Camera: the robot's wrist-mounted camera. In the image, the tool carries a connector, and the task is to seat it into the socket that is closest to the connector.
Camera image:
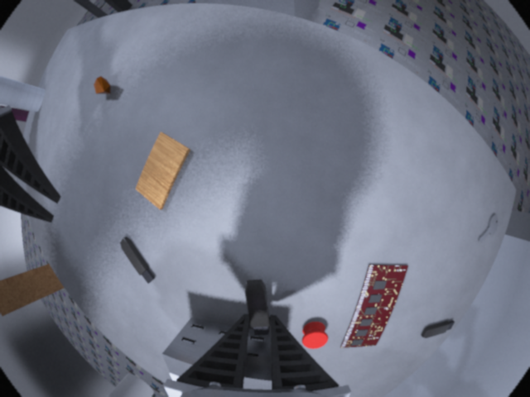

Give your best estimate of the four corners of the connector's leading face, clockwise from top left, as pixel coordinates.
[254, 331], [269, 331], [269, 334], [254, 335]

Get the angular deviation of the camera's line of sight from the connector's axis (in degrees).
44 deg

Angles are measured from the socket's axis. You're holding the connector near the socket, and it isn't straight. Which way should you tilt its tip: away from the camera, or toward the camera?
toward

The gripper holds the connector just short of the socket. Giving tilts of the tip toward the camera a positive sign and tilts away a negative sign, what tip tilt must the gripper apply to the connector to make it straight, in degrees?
+3°

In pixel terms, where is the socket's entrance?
[257, 338]

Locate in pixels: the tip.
[261, 333]

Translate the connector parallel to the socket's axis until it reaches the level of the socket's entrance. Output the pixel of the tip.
[261, 338]

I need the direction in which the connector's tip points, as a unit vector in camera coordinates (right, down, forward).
[0.09, 0.99, 0.12]

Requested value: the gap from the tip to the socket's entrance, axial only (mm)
7 mm

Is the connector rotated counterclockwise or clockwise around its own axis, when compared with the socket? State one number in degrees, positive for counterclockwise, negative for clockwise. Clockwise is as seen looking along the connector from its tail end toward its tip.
8

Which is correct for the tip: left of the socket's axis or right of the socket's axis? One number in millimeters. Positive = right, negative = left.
4

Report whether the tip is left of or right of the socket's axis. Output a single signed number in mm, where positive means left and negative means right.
-4

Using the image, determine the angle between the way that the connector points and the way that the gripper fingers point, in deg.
84 deg

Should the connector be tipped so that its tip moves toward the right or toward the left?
Its tip should move toward the left.

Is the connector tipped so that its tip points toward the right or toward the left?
Its tip points toward the right.

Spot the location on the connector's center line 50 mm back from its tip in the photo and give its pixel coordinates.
[254, 286]

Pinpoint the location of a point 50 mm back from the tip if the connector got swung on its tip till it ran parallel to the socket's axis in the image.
[263, 284]

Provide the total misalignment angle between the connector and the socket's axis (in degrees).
8 deg
